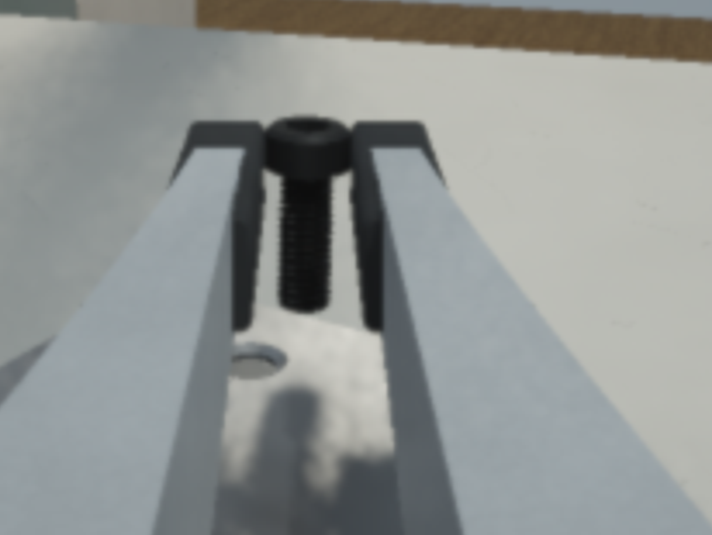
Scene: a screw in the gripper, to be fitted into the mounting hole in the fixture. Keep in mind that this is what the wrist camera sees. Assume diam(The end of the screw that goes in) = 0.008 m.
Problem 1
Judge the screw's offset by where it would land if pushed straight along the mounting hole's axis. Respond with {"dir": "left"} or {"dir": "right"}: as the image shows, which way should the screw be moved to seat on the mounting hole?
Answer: {"dir": "left"}
